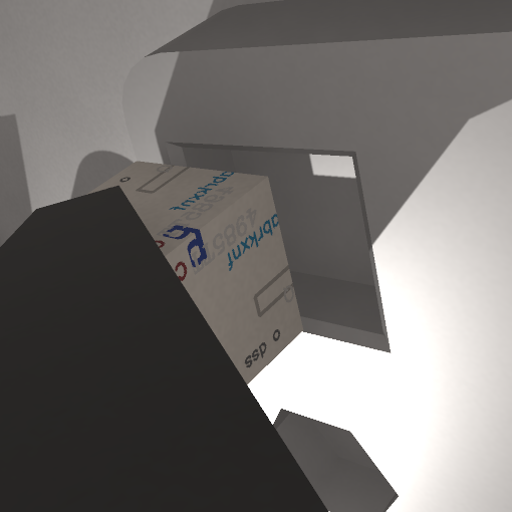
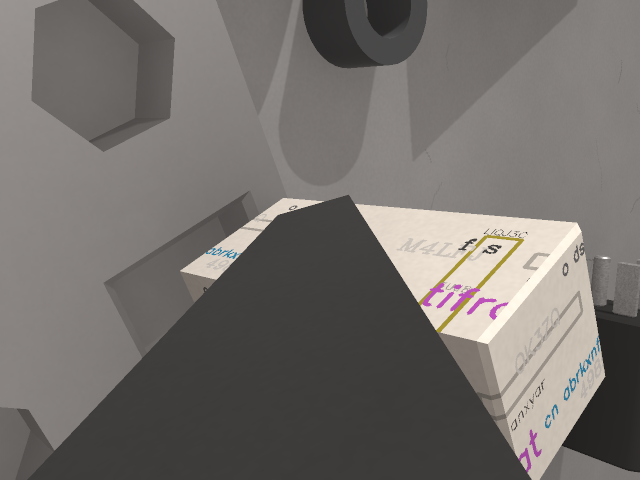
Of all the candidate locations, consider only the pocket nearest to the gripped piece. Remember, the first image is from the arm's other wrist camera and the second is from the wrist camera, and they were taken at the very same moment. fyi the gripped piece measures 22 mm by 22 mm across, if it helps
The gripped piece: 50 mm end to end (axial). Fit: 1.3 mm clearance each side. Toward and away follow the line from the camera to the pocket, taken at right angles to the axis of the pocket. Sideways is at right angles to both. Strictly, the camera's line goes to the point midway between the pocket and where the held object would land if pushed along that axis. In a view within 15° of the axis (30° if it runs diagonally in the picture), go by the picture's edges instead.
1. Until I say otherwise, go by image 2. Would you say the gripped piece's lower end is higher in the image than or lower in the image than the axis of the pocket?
Higher

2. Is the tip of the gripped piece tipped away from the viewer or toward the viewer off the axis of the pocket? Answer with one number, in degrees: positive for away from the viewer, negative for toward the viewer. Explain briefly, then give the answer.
If it were straight, the gripped piece would be seen about 39° from end-on
It's seen about 41° from end-on
Its back end leans 41 - 39 = 2° away from the viewer, so its tip points toward the viewer
Answer: -2

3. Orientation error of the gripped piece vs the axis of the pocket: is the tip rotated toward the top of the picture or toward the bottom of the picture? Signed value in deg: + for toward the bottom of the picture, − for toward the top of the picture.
3

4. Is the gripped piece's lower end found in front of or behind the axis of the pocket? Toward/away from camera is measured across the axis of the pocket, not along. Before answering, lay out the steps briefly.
Image 2: tip at [256, 291], pocket at [215, 308]
Image 1: tip at [220, 239], pocket at [273, 243]
Let g be the gap along the axis, d the offset away from image 2's camera, and s the offset downward in image 2
s ≈ -4.6 mm
In image 2 it looks 5.0 mm out along the axis: 0.59 g + 0.81 d + 0.03 s = 5.0
In image 1 it looks 4.6 mm out along the axis: 0.74 g - 0.01 d - 0.68 s = 4.6
Solving: g = 2.1 mm, d = 4.8 mm
Answer: Behind
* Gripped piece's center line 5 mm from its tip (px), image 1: [195, 259]
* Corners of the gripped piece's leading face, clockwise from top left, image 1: [144, 163], [267, 178], [301, 321], [182, 288]
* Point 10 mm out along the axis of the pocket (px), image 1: [227, 285]
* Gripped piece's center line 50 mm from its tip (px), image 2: [553, 362]
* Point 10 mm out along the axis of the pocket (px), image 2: [253, 322]
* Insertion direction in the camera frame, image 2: [-0.67, -0.12, 0.74]
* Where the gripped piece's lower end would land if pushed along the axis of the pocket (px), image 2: [248, 288]
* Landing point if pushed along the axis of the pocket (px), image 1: [229, 232]

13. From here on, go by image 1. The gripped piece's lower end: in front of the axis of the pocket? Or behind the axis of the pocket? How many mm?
Behind, 4.7 mm

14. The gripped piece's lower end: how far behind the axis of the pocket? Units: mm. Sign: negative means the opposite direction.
4.7
